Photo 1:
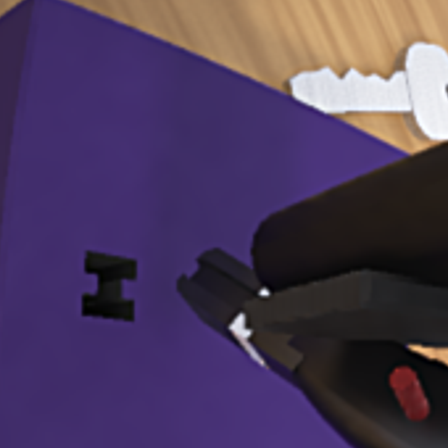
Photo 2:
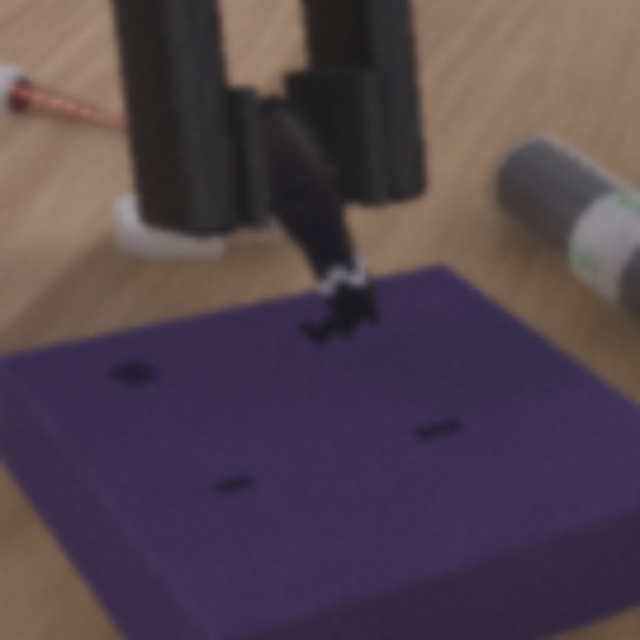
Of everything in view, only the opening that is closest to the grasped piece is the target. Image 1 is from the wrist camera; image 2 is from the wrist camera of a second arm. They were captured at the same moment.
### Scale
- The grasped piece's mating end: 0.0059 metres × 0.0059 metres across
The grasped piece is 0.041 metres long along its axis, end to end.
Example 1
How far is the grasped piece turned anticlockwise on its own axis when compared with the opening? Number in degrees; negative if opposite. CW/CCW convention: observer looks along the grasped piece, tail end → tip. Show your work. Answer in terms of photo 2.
Across its tip, its midline runs from (349, 321) to (376, 313)
Matched to the opening, that would run from (351, 325) to (373, 309)
So it's rolled about 28° clockwise
Answer: -28
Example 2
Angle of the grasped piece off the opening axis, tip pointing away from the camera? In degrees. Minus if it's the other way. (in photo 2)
23
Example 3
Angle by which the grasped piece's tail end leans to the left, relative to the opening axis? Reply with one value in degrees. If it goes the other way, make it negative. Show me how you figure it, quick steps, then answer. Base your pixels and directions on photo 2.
Tip at (362, 317)
30 mm back along its center line: (292, 168)
If it were straight, that would be at (380, 114)
The difference has a component of 82.4 px to the left
At about 7.84 px/mm, that's 82.4 / 7.84 = 10.5 mm
Its tail end leans asin(10.5 / 30) = 20° that way, so its tip points to the right
Answer: 20
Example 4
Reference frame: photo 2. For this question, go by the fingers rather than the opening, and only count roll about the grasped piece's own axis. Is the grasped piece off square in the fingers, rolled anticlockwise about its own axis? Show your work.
Across its tip, its midline runs from (349, 321) to (376, 313)
Square in the fingers, that would run from (351, 325) to (374, 309)
So it's rolled about 26° clockwise
Answer: no
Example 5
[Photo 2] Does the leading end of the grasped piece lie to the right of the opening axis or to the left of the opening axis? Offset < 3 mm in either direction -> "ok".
right
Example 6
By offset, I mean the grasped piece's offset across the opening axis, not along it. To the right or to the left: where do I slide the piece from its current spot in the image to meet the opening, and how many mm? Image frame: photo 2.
To the left, 5.0 mm
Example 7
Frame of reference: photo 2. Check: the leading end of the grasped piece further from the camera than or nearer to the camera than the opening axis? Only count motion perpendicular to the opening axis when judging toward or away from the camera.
nearer
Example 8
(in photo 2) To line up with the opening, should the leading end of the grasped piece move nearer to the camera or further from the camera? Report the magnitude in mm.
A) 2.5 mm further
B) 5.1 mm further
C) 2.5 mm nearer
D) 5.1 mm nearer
B
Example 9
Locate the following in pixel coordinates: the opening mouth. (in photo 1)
(110, 286)
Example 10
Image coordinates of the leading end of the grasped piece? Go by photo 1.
(197, 277)
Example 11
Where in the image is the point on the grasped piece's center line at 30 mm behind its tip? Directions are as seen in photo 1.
(429, 431)
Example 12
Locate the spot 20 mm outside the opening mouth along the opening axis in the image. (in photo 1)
(250, 262)
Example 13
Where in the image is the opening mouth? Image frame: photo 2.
(325, 330)
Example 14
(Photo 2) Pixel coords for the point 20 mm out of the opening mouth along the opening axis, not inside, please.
(335, 203)
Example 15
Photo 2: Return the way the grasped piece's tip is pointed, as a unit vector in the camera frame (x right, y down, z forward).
[0.32, 0.63, 0.71]
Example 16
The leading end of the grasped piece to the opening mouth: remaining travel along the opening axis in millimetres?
5.3 mm
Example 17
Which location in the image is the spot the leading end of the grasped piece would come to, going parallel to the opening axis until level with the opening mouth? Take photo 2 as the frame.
(359, 350)
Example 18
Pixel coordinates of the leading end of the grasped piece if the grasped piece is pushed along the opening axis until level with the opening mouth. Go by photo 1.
(164, 282)
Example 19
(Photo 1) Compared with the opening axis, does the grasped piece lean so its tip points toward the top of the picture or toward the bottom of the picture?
up
